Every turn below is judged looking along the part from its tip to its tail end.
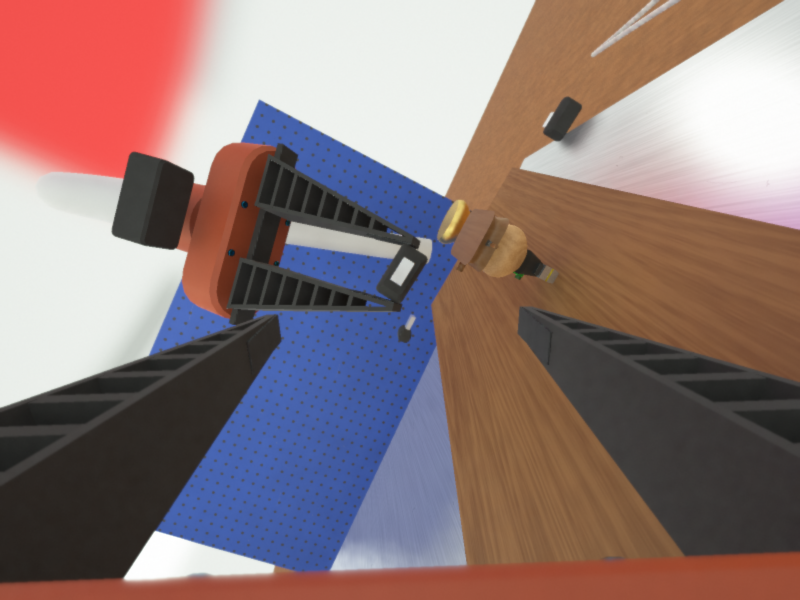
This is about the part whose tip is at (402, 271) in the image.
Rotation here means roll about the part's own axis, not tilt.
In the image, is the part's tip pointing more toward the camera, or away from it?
Toward
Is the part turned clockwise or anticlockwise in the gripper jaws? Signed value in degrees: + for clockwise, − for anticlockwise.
16
